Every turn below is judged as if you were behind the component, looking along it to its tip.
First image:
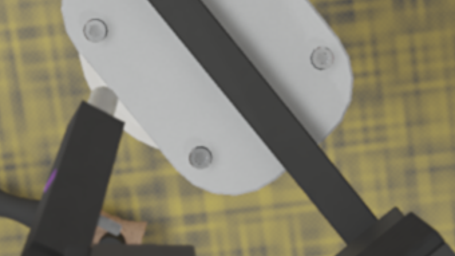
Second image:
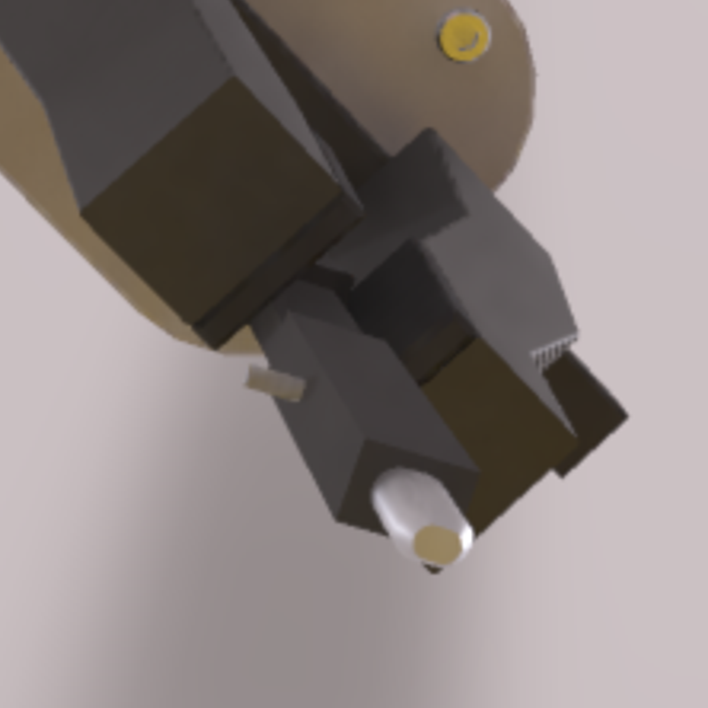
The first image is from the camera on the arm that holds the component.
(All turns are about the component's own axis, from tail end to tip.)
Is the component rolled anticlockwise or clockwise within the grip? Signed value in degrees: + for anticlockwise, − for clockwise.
-28
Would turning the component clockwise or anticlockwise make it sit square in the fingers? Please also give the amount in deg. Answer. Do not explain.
Anticlockwise, 28 degrees
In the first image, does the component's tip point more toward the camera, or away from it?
Away
